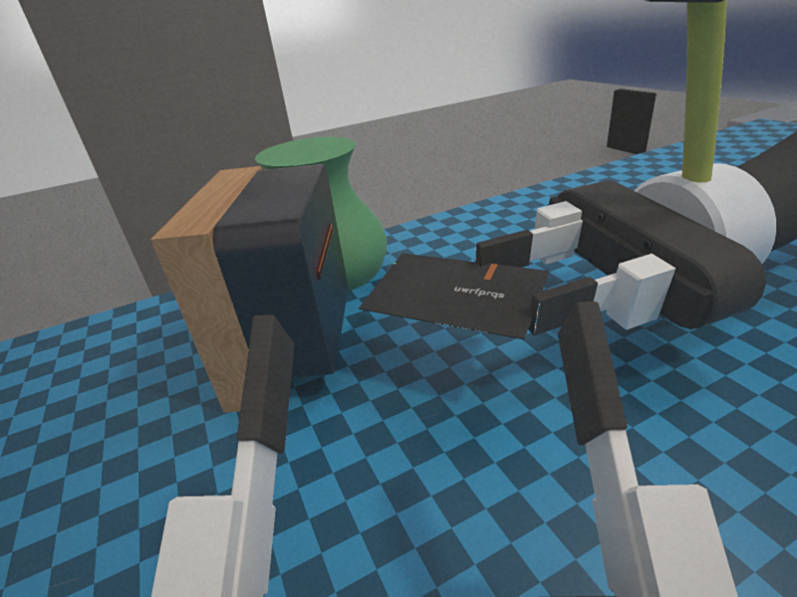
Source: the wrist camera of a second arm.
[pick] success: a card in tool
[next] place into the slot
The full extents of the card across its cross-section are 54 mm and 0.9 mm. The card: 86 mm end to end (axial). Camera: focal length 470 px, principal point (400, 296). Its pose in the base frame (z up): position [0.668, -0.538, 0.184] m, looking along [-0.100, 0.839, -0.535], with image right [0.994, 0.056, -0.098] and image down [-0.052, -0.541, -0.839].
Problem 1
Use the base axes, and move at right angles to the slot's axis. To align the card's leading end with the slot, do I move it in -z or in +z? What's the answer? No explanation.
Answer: +z
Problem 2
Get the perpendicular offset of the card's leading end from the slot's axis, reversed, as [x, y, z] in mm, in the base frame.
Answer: [-0.2, 2.7, 20.5]
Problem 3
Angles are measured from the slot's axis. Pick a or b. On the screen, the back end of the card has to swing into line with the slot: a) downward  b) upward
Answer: b
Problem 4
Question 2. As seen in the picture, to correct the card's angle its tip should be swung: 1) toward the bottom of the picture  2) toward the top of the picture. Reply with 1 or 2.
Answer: 1
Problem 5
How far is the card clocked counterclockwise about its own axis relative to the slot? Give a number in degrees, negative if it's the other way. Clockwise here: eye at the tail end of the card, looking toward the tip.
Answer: 5
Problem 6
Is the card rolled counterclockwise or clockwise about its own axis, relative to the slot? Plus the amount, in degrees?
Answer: counterclockwise, 5°
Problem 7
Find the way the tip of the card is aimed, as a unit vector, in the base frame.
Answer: [-0.92, 0.38, -0.02]
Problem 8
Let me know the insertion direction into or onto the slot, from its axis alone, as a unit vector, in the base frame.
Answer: [-1.00, -0.07, 0.00]
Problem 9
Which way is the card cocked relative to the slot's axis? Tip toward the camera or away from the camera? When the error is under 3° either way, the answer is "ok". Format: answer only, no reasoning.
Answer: away
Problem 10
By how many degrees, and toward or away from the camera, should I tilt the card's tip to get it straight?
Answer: 24 degrees, toward the camera.
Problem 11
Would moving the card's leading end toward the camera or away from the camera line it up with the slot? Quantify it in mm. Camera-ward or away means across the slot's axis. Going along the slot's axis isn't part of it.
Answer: Can't tell exactly from this view: somewhere between 12.0 mm toward and 1.0 mm away. A closer look or another angle would help.
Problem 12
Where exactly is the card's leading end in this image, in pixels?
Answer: (381, 279)
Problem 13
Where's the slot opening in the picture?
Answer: (326, 249)
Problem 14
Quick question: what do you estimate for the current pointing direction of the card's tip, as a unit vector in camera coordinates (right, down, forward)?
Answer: [-0.89, -0.15, 0.42]
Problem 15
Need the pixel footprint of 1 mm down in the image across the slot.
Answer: 1.8
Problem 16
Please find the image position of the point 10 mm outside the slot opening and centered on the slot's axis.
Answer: (345, 247)
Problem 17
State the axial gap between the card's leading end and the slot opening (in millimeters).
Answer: 27.5 mm
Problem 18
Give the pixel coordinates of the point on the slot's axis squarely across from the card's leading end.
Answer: (377, 244)
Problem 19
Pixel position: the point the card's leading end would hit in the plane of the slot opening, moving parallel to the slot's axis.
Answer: (332, 283)
